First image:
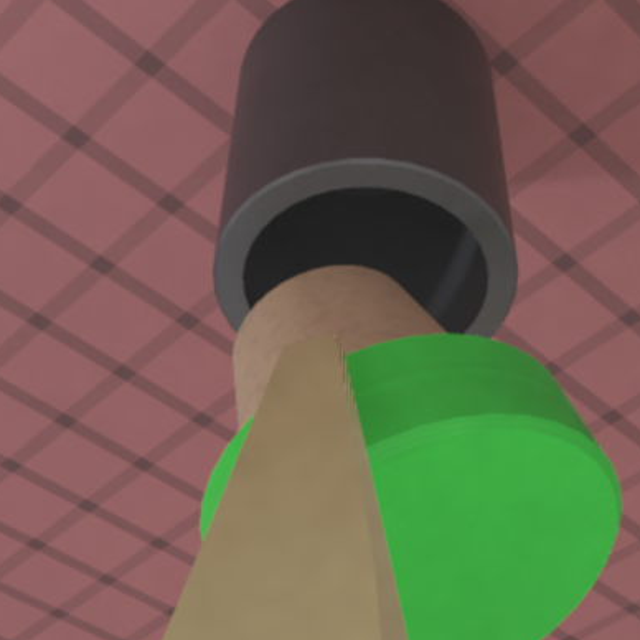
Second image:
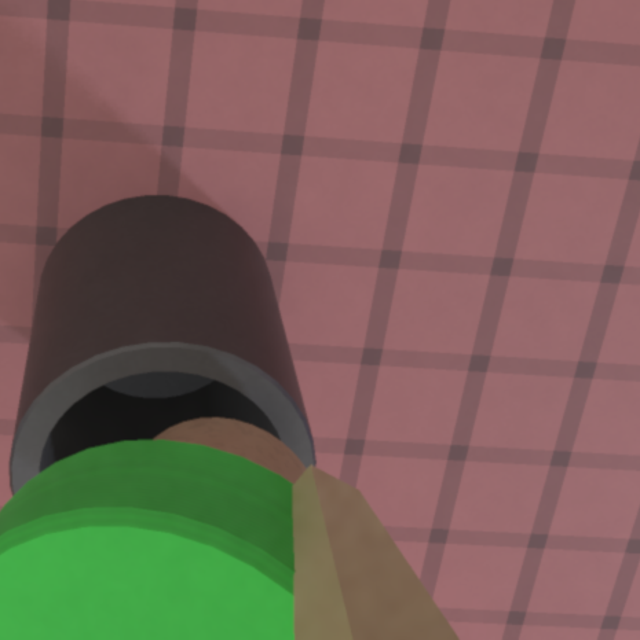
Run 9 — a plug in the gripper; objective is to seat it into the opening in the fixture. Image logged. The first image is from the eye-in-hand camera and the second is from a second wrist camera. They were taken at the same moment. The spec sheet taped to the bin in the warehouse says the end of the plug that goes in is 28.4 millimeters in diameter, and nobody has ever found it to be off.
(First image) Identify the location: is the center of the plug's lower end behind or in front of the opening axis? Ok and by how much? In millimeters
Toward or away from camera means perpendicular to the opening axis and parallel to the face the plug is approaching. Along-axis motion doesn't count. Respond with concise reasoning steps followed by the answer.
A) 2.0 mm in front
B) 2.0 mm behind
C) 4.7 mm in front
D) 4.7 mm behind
The first image: leading end at [325, 343], opening at [365, 284]
The second image: leading end at [222, 510], opening at [163, 476]
Let g be the gap along the axis, d the offset away from the first image's camera, and s the offset to the right in the first image
s ≈ -4.5 mm
In the first image it looks 6.8 mm out along the axis: 0.67 g + 0.74 d + 0.02 s = 6.8
In the second image it looks 3.9 mm out along the axis: 0.63 g - 0.45 d - 0.63 s = 3.9
Solving: g = 5.1 mm, d = 4.7 mm
Answer: D
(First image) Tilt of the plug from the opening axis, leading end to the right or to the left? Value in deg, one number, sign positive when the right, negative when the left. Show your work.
Leading end at [325, 343]
30 mm back along its center line: [413, 531]
If it were straight, that would be at [318, 558]
The difference has a component of 94.1 px to the right
At about 10.19 px/mm, that's 94.1 / 10.19 = 9.2 mm
Its rear end leans asin(9.2 / 30) = 18° that way, so its leading end points to the left
Answer: -18
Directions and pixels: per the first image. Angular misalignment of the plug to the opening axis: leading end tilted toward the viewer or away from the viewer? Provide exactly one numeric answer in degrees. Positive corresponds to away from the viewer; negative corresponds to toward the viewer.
+5
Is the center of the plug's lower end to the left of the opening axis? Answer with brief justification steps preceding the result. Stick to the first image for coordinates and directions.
Leading end at [325, 343], opening at [365, 284]
Gap along the axis ≈ 5.1 mm
Pushed straight in, it lands at [327, 313]
Its miss has a component of 38.3 px to the left
Scale that way ≈ 8.49 px/mm
Offset = 38.3 / 8.49 = 4.5 mm
Answer: Yes
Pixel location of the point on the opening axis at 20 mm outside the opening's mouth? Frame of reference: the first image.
[365, 412]
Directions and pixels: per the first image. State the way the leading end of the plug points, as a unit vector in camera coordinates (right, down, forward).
[-0.32, -0.59, 0.74]
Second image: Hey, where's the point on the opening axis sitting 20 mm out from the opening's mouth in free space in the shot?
[168, 613]
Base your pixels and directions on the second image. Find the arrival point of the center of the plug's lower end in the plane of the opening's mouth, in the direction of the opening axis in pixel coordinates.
[219, 480]
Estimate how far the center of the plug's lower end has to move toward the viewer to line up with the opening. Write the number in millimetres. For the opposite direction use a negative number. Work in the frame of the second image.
+1.2
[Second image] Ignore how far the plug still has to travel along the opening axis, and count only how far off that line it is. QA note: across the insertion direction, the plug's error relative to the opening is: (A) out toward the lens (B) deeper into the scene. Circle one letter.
B
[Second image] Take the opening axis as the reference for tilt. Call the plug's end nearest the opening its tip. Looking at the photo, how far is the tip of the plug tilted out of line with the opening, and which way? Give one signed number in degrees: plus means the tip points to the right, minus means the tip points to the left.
14°
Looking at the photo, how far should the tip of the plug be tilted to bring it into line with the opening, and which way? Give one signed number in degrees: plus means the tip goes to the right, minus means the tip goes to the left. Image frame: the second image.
-14°
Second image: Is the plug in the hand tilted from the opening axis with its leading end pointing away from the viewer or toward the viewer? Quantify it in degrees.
13° away
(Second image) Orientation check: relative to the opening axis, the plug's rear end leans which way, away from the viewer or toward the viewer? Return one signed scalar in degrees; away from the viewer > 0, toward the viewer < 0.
-13
